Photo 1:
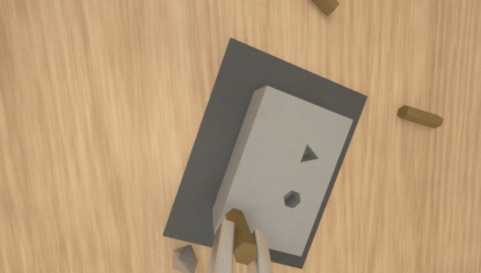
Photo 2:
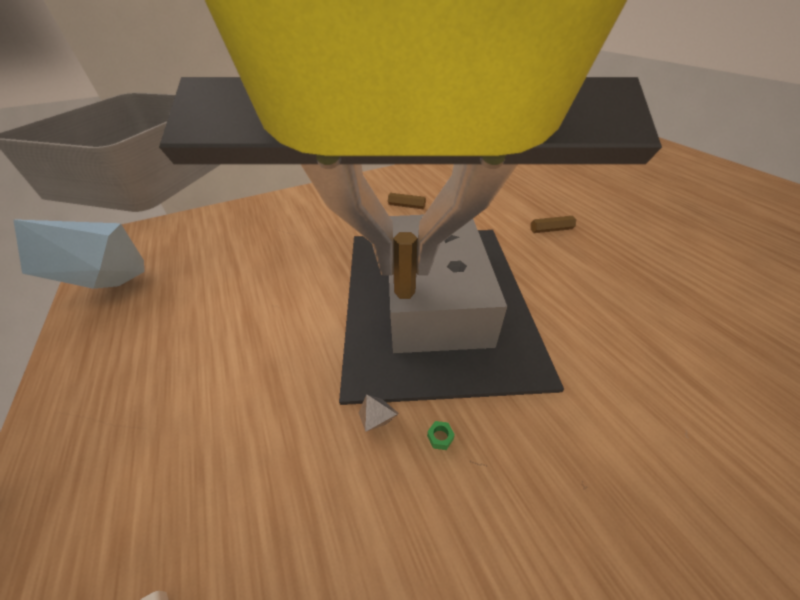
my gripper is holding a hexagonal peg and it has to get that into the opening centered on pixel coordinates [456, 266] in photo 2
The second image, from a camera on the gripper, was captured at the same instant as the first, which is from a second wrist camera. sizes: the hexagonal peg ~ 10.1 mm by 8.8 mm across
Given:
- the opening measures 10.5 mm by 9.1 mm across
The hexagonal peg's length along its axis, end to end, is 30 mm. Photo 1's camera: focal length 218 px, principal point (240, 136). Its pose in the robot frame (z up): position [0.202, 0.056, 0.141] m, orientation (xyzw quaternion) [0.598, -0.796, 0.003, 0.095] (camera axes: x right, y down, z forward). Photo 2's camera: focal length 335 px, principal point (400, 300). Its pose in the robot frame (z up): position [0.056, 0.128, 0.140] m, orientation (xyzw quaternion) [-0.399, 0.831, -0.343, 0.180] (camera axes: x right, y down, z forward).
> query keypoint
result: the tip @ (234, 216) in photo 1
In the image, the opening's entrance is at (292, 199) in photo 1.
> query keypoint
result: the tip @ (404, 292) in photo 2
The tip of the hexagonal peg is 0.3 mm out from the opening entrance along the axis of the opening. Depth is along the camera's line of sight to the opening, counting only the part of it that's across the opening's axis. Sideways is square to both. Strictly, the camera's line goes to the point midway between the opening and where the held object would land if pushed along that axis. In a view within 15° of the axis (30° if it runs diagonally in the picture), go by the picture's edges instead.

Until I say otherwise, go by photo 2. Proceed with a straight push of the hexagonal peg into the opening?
No. Roll the hexagonal peg 3° anticlockwise, as seen from its tail end. Move the hexagonal peg 25 mm to the right and 22 mm away from the viewer. Then guide it straight in.
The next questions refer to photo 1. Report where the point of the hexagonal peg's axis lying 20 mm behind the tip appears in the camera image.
(241, 238)
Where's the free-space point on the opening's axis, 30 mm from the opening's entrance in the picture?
(320, 228)
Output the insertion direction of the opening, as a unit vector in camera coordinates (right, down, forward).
[-0.16, -0.11, 0.98]
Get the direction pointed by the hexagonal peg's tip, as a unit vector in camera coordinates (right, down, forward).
[-0.18, -0.12, 0.98]
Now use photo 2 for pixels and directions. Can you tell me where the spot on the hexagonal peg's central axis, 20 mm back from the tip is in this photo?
(405, 258)
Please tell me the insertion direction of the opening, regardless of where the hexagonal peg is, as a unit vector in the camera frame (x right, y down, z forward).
[0.03, 0.71, 0.70]
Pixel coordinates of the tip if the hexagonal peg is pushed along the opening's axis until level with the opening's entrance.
(404, 293)
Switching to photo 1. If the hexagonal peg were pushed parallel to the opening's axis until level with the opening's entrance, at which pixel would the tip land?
(234, 216)
